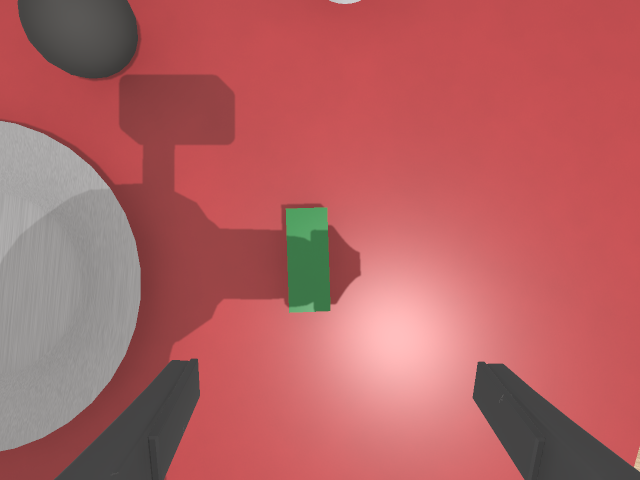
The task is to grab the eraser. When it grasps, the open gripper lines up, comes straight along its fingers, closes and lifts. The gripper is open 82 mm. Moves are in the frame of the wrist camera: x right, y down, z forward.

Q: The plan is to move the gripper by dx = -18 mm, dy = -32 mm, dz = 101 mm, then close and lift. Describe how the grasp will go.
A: It's held firmly, and lifts cleanly.

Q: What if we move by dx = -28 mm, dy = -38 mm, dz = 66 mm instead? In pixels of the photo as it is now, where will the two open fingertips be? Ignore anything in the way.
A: [185, 244] and [360, 248]

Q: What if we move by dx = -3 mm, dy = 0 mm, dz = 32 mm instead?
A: [217, 346] and [433, 349]

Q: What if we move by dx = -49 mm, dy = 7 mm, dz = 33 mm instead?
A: [96, 365] and [313, 367]

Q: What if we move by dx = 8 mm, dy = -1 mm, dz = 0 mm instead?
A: [227, 372] and [501, 374]

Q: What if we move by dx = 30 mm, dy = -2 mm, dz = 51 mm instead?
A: [307, 330] and [496, 333]

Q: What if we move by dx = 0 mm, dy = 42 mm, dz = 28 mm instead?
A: [223, 462] and [444, 463]

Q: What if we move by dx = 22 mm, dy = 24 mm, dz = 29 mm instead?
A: [283, 415] and [501, 416]
